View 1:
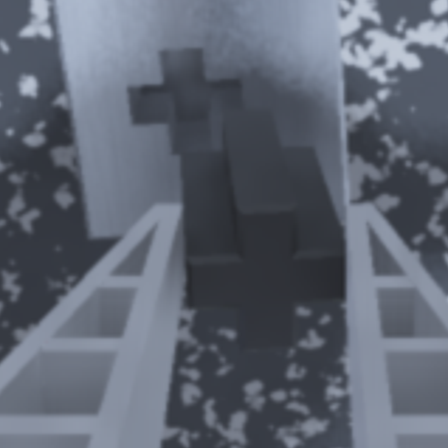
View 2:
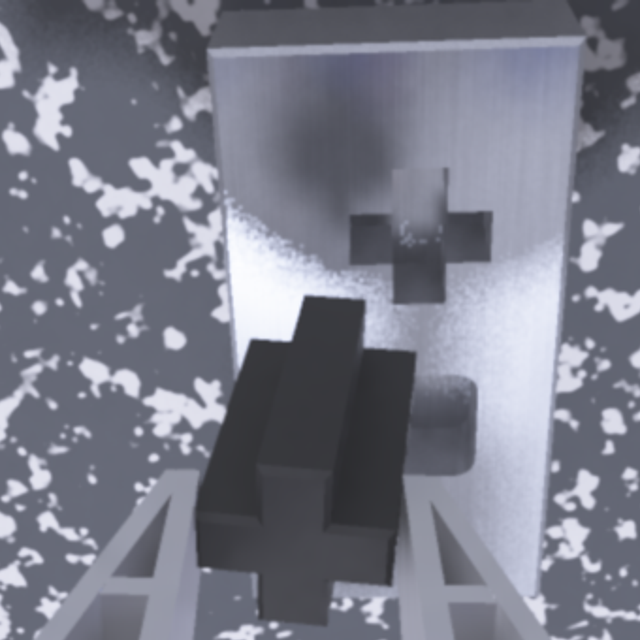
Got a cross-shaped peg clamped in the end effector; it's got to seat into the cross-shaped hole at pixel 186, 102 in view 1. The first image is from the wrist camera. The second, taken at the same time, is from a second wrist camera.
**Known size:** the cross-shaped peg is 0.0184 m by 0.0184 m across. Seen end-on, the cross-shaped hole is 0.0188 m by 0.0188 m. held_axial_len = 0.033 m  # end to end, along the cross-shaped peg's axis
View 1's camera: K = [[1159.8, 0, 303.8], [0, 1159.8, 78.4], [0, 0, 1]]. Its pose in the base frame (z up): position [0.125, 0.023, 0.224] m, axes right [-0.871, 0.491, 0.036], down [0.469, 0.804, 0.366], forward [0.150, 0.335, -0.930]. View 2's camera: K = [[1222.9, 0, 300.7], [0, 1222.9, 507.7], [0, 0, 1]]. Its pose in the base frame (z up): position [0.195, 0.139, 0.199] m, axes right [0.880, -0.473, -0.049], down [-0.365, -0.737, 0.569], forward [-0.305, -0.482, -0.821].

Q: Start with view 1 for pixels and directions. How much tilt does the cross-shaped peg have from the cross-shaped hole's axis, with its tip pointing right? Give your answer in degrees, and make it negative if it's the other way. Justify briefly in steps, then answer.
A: Tip at (247,169)
30 mm back along its center line: (266,270)
If it were straight, that would be at (244,284)
The difference has a component of 20.0 px right
At about 8.69 px/mm, that's 20.0 / 8.69 = 2.3 mm
Its tail end leans asin(2.3 / 30) = 4° that way, so its tip points left
Answer: -4
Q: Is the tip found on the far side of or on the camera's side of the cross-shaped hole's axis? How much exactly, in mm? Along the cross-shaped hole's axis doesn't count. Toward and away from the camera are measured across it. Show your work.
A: View 1: tip at (247,169), cross-shaped hole at (186,102)
View 2: tip at (333,367), cross-shaped hole at (419,238)
Let g be the gap along the axis, d the offset away from view 1's camera, and s the offset to the right in view 1
s ≈ 10.1 mm
In view 1 it looks 8.0 mm out along the axis: 0.39 g + 0.92 d - 0.06 s = 8.0
In view 2 it looks 13.1 mm out along the axis: 0.38 g - 0.89 d - 0.24 s = 13.1
Solving: g = 31.5 mm, d = -4.0 mm
Answer: camera's side, 4.0 mm
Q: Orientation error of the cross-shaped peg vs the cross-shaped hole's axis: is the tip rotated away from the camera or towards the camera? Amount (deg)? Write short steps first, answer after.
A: Tip at (247,169)
30 mm back along its center line: (266,270)
If it were straight, that would be at (244,284)
The difference has a component of 14.2 px towards the camera
At about 7.57 px/mm, that's 14.2 / 7.57 = 1.9 mm
Its tail end leans asin(1.9 / 30) = 4° that way, so its tip points away from the camera
Answer: away, 4°
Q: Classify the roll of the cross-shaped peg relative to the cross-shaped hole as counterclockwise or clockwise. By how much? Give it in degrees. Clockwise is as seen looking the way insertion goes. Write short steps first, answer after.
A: Across its tip, its midline runs from (185,172) to (308,166)
Matched to the cross-shaped hole, that would run from (185,176) to (308,163)
So it's rolled about 4° clockwise
Answer: clockwise, 4°
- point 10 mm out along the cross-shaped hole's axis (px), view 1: (182,126)
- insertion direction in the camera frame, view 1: [-0.04, -0.37, 0.93]
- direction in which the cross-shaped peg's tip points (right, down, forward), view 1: [-0.12, -0.31, 0.94]
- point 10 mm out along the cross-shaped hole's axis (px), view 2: (422,269)
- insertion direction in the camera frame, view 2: [0.05, -0.57, 0.82]
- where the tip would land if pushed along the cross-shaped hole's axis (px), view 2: (339,255)
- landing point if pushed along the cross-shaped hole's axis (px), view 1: (249,85)
